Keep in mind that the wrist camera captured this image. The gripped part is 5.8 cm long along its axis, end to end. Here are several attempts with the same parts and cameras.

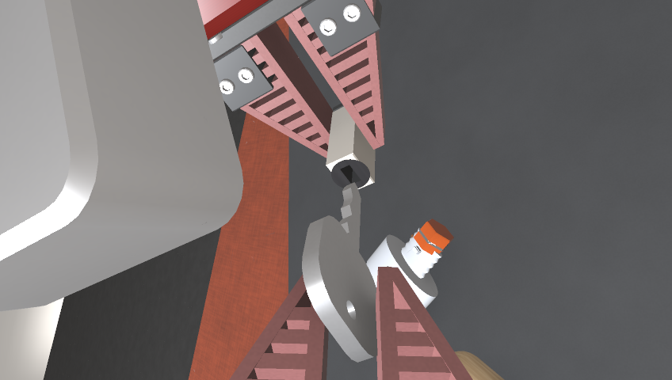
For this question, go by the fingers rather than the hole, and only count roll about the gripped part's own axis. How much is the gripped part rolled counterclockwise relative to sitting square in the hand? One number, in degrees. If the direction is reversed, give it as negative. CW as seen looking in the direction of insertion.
28
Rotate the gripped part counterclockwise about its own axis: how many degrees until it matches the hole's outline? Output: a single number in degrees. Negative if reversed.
3
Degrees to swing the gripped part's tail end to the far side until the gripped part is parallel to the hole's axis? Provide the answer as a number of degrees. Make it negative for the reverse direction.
12
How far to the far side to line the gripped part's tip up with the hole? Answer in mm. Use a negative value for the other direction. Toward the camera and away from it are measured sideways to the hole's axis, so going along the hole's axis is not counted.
5
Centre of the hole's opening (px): (350, 174)
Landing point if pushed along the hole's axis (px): (353, 162)
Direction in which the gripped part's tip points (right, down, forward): [0.06, -0.49, 0.87]

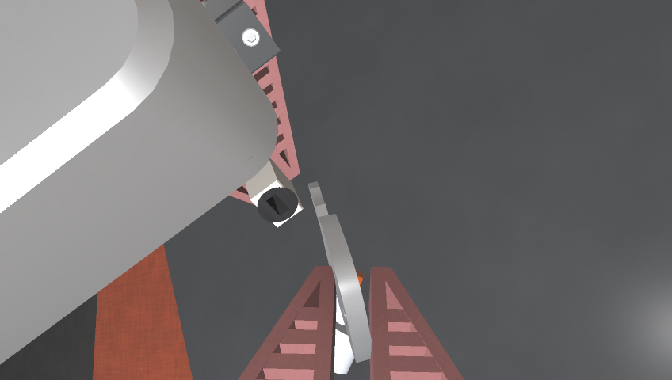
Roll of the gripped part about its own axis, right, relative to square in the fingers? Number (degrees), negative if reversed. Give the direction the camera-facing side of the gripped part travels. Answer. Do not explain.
-9
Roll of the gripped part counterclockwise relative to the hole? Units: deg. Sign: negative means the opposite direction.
-23
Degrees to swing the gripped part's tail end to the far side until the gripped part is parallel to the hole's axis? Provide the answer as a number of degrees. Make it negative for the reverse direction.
2
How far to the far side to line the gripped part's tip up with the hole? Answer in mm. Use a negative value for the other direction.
4
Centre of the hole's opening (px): (277, 205)
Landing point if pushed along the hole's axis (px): (310, 179)
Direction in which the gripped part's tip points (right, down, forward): [-0.20, -0.50, 0.84]

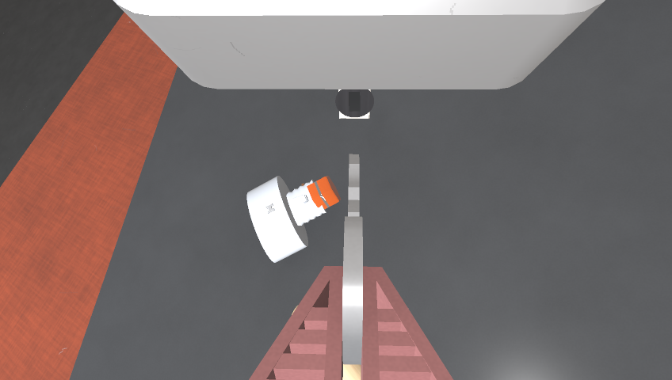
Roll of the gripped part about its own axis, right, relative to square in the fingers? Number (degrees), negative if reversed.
0
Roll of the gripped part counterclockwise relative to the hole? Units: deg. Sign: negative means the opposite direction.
0
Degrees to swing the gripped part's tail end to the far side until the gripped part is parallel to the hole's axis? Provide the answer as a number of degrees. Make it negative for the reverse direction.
0
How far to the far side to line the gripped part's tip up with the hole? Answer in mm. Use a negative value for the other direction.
0
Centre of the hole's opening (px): (354, 101)
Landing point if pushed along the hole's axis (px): (354, 101)
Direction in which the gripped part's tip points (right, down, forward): [0.03, -0.70, 0.72]

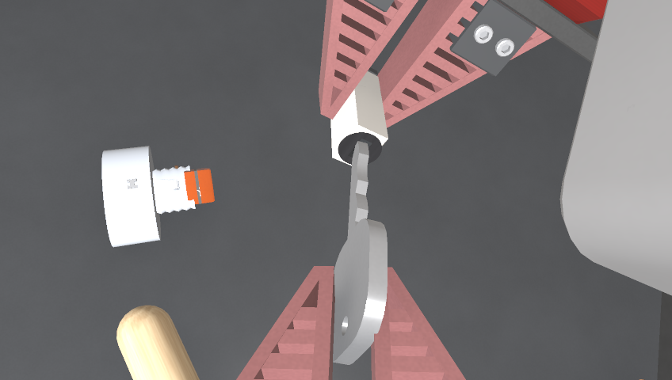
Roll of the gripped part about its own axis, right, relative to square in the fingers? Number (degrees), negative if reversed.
19
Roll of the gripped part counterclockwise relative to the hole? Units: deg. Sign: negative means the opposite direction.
13
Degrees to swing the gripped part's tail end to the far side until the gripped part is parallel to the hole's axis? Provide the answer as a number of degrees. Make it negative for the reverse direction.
-4
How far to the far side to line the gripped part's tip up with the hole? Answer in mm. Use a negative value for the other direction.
4
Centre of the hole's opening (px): (359, 149)
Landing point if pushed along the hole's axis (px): (360, 138)
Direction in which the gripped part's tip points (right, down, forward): [0.06, -0.78, 0.63]

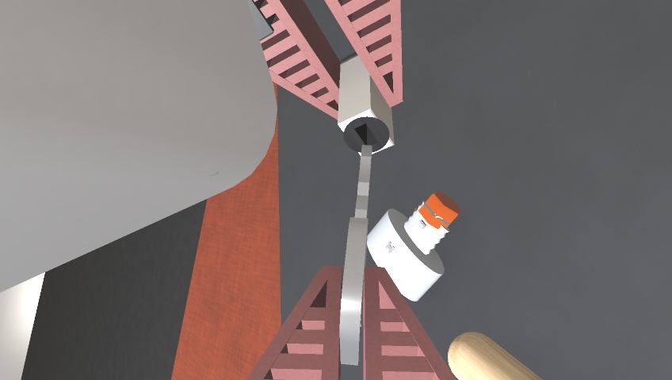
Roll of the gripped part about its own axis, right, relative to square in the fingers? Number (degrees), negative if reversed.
0
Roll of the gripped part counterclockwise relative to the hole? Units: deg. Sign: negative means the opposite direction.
-30
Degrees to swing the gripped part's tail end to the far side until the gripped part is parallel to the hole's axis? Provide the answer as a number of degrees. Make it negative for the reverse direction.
-5
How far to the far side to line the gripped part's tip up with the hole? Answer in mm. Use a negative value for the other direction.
-4
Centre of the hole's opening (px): (366, 135)
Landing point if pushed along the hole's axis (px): (367, 145)
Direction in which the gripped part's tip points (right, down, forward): [0.10, -0.75, 0.65]

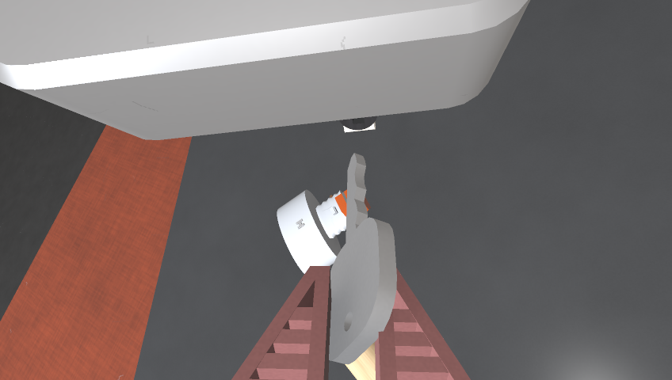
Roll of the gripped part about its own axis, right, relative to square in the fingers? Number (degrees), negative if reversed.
25
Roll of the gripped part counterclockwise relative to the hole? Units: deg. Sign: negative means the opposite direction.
-33
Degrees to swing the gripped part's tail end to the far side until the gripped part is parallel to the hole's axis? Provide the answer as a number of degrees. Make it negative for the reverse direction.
0
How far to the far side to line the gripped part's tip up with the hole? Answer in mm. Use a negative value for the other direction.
0
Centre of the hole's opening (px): (357, 114)
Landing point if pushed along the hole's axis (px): (357, 113)
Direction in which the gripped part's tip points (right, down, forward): [0.03, -0.70, 0.72]

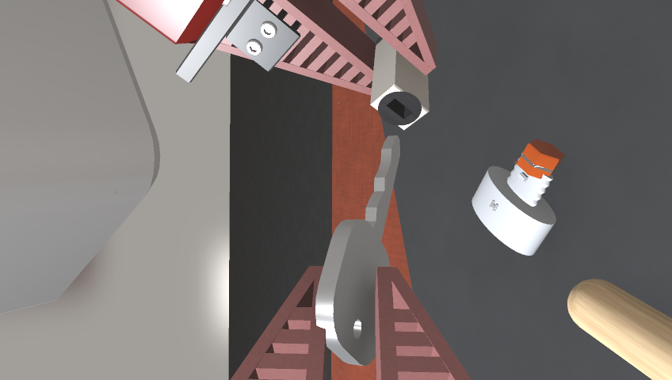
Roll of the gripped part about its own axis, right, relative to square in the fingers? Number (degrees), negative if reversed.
-21
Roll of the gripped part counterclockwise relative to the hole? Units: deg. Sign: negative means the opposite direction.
-29
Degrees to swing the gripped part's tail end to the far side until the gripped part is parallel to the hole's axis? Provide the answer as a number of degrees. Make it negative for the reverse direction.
-7
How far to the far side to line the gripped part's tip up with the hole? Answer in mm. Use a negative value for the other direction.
2
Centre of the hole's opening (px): (399, 108)
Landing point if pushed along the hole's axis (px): (395, 103)
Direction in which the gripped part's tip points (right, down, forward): [0.24, -0.81, 0.54]

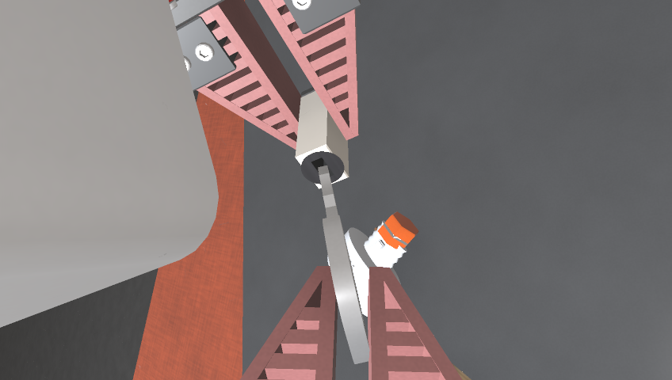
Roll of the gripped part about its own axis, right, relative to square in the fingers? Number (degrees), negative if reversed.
-9
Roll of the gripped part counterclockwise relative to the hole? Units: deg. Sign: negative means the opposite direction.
-18
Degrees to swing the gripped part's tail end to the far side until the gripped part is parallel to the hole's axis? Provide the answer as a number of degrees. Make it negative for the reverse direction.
5
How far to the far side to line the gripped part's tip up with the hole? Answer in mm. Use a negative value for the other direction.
0
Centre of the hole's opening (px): (322, 168)
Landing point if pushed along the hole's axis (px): (323, 168)
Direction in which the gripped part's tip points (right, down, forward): [-0.14, -0.62, 0.78]
